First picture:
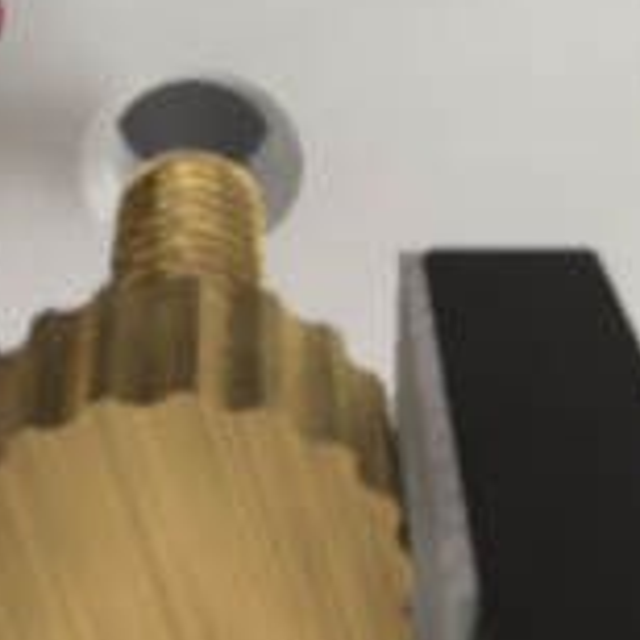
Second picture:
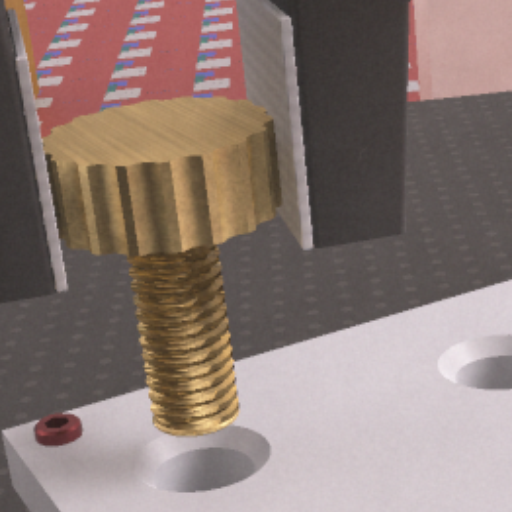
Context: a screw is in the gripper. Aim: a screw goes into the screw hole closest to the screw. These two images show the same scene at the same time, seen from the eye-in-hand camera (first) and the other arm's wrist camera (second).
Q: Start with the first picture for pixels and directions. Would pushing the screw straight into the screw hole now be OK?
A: Yes. It's lined up and straight, so slide it straight in.

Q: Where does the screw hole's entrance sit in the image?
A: (191, 167)

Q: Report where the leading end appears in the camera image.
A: (189, 211)

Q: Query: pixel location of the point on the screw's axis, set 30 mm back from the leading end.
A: (175, 550)

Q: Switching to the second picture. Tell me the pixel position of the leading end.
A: (196, 417)

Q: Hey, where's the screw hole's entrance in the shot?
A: (201, 456)

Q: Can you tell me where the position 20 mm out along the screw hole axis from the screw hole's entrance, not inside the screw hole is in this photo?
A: (178, 291)

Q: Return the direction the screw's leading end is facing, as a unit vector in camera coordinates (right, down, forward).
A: [0.11, 0.91, 0.41]

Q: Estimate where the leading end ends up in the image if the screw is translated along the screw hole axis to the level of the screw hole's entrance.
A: (202, 457)

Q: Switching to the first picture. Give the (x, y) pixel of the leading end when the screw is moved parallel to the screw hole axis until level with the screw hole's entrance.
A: (191, 169)
